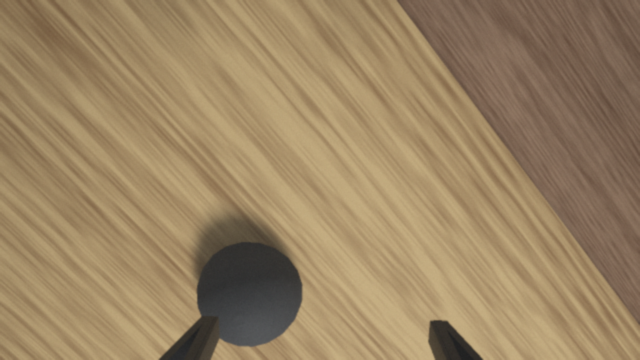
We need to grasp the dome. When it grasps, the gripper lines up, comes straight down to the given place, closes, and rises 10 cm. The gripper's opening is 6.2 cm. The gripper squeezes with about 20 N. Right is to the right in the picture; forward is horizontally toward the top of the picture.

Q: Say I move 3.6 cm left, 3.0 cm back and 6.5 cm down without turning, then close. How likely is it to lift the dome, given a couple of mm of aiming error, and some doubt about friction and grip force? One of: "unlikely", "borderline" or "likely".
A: borderline

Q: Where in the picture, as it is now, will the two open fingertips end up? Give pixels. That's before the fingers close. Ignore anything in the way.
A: (181, 301) and (313, 304)
